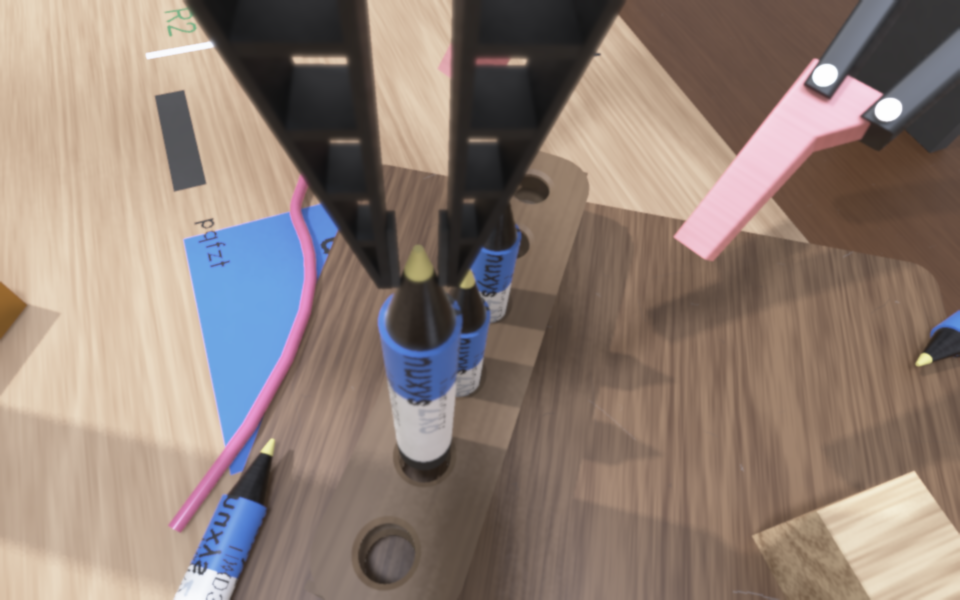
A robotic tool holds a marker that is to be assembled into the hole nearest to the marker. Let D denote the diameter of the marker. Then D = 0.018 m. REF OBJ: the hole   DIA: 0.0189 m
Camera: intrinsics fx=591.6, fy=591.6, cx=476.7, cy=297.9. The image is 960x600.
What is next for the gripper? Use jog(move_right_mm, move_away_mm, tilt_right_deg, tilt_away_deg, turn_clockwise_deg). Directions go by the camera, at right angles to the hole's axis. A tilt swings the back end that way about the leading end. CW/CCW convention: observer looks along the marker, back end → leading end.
jog(0.0, -0.1, 0, 0, 0)
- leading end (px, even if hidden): (424, 444)
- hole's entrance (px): (424, 454)
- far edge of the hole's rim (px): (424, 429)
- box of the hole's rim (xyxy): [398, 429, 451, 481]
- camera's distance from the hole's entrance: 22.1 cm
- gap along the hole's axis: 12 mm
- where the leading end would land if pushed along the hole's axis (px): (424, 454)
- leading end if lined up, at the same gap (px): (424, 445)
